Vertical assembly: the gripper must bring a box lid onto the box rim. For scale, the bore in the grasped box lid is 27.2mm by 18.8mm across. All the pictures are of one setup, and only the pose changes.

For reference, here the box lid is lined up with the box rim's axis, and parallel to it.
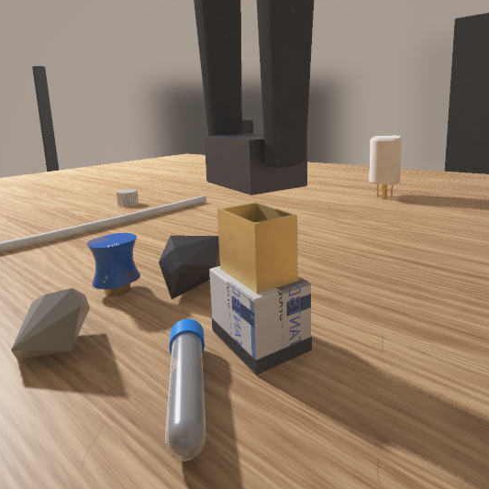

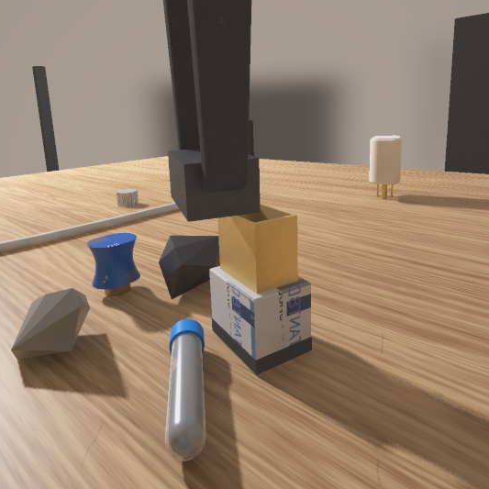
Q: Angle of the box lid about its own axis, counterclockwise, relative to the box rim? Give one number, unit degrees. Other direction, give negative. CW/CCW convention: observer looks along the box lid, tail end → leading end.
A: -12
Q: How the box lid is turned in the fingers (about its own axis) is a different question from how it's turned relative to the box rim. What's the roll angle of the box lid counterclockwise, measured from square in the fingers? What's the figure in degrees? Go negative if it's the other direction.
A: 0
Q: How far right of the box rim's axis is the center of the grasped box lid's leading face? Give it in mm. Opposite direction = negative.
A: -14.4
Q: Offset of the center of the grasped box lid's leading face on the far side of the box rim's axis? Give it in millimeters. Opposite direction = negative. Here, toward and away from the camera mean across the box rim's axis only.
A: -8.2
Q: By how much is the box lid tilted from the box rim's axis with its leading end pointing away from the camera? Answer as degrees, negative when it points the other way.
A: 2

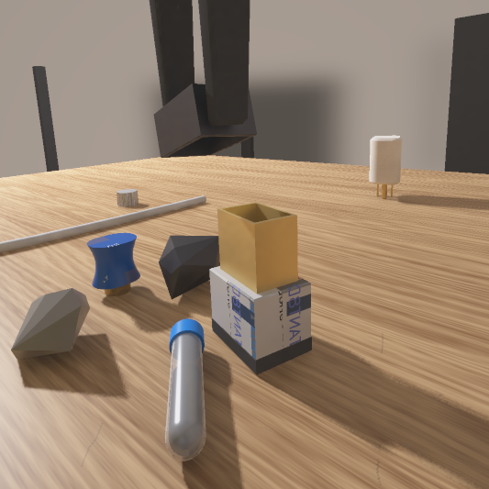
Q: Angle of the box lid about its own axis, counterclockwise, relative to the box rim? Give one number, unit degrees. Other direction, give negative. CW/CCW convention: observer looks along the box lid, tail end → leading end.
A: 6
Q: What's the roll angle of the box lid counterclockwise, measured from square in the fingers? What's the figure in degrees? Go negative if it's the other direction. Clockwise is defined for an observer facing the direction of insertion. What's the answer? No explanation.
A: 6
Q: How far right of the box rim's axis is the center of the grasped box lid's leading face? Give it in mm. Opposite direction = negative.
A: -15.8
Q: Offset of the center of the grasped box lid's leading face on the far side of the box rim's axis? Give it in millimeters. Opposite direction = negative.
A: 5.6
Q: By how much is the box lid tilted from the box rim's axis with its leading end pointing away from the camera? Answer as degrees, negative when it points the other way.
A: -16

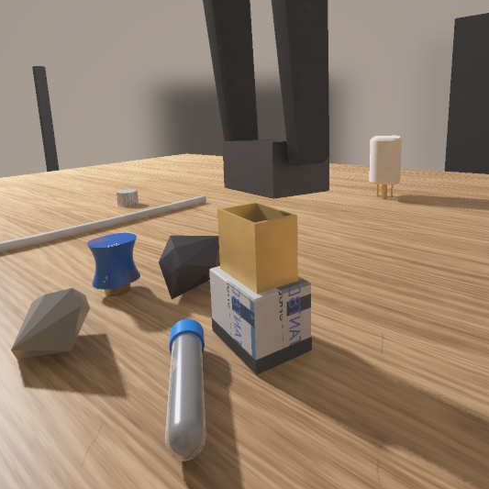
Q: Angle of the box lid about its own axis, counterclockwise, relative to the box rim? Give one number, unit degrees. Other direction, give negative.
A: 0
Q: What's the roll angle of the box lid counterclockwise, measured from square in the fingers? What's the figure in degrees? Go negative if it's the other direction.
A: 0
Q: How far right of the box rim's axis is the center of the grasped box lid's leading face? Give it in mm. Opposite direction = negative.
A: 6.6
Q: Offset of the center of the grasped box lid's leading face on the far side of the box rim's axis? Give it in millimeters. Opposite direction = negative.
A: -2.8
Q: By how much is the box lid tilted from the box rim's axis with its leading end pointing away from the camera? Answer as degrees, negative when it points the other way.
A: -3

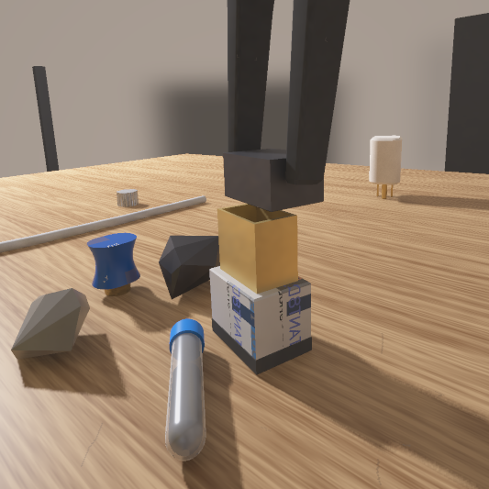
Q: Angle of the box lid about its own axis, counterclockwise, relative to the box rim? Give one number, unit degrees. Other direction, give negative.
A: 0
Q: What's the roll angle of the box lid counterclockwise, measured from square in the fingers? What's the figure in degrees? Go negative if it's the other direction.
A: 0
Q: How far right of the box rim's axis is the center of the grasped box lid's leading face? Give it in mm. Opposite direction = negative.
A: 5.9
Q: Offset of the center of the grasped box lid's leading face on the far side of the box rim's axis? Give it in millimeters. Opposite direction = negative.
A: 4.3
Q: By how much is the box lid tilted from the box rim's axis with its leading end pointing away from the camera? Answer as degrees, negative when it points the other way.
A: 0

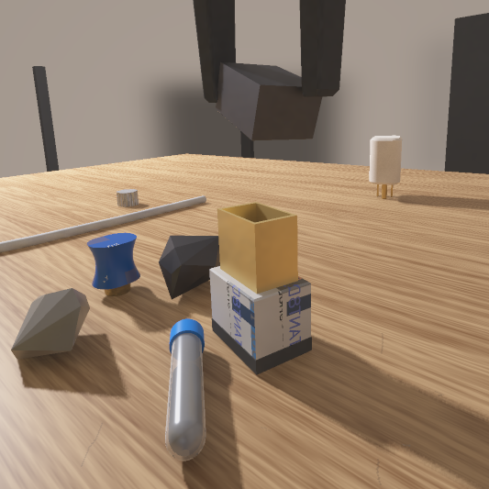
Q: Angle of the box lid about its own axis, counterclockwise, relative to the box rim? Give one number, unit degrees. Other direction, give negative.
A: -6
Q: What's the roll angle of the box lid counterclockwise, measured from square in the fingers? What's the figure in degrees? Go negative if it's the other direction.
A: -22
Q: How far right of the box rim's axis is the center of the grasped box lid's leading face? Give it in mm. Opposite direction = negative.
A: 3.0
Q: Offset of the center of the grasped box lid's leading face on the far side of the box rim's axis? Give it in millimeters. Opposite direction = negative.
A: 1.2
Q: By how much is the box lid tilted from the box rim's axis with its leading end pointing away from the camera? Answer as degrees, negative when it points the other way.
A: 16

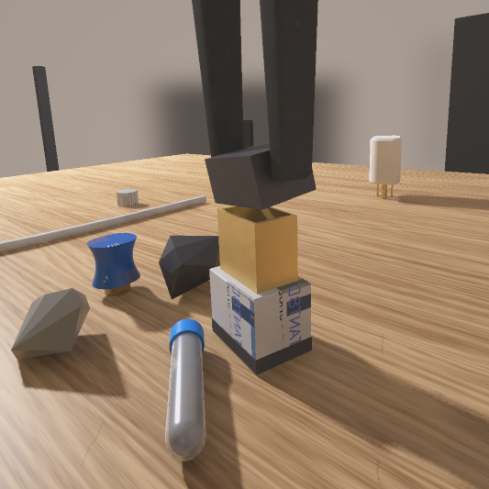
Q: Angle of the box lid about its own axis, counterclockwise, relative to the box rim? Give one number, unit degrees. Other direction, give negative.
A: 1
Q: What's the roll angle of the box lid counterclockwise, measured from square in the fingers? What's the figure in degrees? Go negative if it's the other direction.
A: 0
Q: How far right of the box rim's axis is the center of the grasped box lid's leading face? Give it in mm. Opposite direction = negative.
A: 2.8
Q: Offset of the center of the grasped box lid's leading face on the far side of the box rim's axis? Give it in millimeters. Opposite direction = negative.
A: -2.0
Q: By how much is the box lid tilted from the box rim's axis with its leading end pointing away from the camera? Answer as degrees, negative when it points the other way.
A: -1

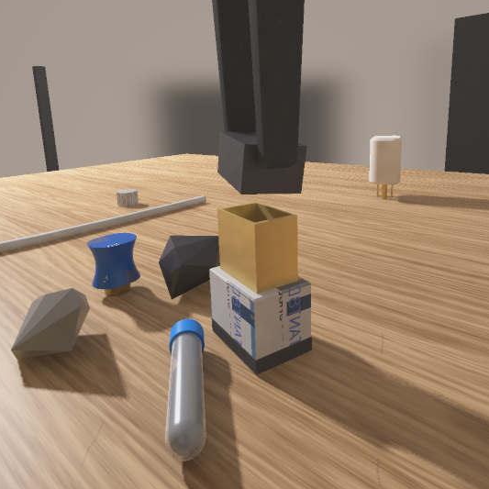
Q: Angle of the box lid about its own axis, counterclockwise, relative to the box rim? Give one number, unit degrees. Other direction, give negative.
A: -13
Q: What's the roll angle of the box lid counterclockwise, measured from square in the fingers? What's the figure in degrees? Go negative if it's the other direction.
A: 0
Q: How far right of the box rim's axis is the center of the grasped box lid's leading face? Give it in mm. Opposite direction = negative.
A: 0.7
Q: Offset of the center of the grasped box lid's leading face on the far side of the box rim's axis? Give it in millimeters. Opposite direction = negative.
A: 8.9
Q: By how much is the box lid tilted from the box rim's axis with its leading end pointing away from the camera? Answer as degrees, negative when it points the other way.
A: 4
